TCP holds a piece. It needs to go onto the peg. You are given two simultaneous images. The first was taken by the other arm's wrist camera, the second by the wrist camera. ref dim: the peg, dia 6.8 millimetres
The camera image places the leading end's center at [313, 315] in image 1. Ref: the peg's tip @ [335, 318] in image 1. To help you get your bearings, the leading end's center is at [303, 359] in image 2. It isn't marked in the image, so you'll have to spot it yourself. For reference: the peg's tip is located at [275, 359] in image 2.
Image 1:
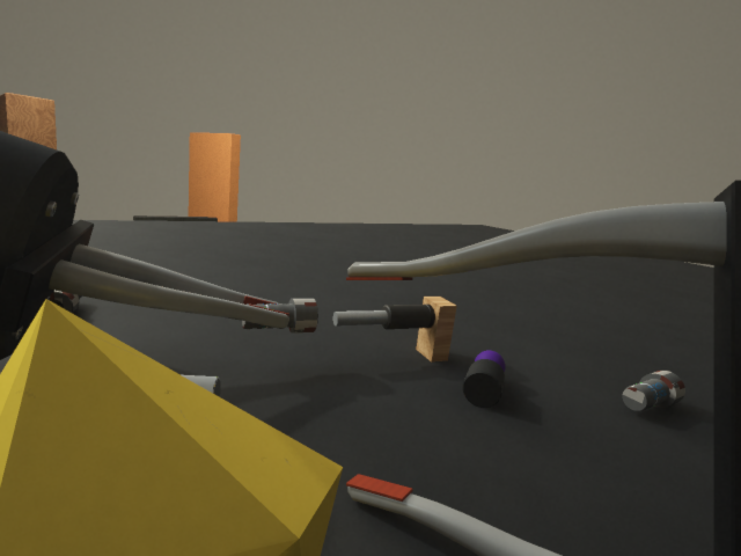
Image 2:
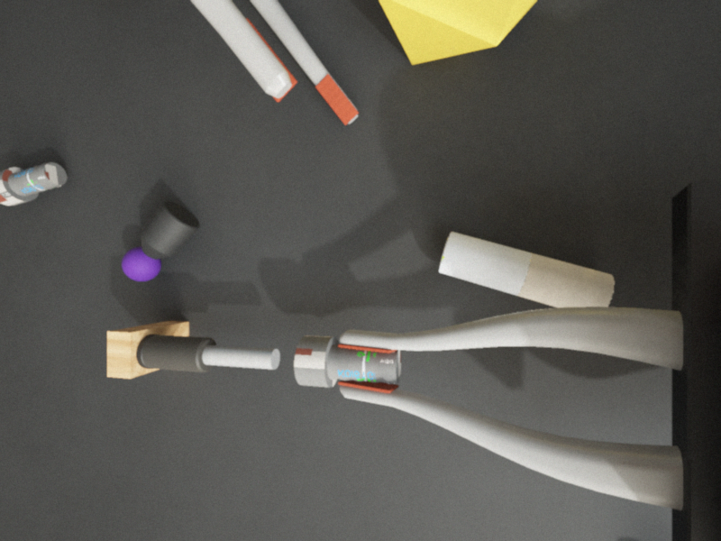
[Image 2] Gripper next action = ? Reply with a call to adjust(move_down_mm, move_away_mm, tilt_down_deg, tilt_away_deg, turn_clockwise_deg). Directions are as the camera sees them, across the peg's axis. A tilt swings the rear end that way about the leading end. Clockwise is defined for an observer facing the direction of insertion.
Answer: adjust(0.3, 2.6, 0, 0, 0)
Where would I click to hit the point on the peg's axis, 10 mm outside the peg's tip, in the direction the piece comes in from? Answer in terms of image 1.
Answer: [314, 319]
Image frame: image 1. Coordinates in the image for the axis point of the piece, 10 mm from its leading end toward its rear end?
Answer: [291, 315]
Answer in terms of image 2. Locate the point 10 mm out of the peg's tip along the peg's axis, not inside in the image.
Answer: [303, 360]
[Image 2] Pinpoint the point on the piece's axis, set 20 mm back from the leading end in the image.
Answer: [363, 363]
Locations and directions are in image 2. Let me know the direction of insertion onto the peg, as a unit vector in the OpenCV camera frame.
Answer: [-0.97, 0.00, 0.26]
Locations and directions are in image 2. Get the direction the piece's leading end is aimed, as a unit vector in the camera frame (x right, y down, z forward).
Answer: [-0.97, 0.00, 0.26]
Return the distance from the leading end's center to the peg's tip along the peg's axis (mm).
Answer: 11.2
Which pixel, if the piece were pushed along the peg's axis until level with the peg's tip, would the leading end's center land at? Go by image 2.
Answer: [272, 357]
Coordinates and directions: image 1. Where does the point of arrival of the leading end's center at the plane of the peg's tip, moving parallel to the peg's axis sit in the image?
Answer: [336, 314]
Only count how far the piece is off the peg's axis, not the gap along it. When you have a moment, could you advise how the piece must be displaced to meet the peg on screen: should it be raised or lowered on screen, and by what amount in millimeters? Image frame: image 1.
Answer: Lowered, 2.0 mm
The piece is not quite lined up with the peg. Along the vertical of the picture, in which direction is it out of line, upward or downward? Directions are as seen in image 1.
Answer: Upward
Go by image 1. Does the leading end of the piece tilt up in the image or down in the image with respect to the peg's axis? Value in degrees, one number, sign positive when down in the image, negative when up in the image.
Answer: 0
